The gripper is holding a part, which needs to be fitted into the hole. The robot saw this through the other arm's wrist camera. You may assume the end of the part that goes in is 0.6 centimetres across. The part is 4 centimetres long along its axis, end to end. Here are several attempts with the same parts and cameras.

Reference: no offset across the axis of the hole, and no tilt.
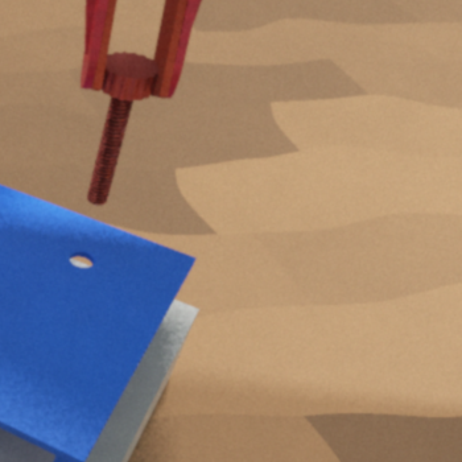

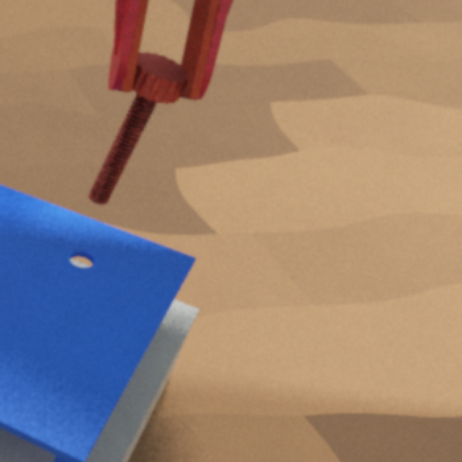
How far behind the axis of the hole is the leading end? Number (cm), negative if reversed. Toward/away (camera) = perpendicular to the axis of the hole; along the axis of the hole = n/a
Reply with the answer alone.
-0.20
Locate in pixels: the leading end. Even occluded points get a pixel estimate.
[97, 199]

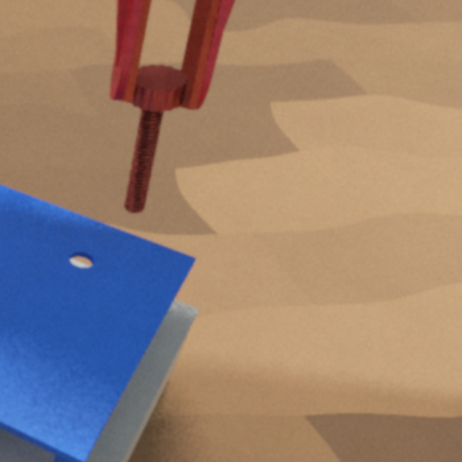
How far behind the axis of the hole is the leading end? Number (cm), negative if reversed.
0.62
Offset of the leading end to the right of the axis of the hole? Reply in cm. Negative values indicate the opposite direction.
1.09
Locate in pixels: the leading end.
[134, 207]

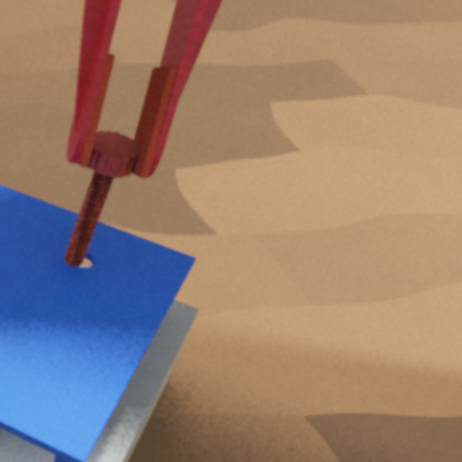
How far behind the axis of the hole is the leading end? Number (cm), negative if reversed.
-0.32
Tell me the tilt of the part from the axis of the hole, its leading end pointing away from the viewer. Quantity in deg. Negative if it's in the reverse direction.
-3
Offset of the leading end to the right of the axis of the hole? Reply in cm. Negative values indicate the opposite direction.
-0.25
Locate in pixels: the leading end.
[73, 261]

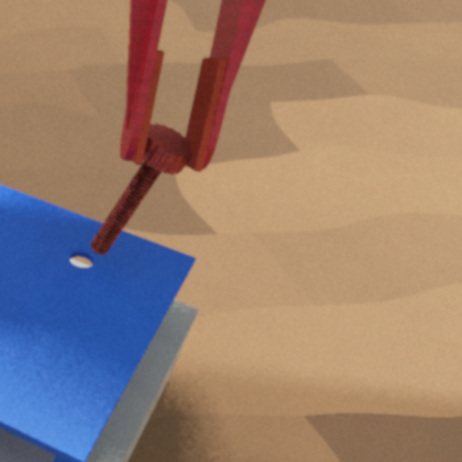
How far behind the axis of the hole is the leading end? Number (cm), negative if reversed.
0.16
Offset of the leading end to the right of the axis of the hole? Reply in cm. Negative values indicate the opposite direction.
0.40
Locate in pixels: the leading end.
[98, 248]
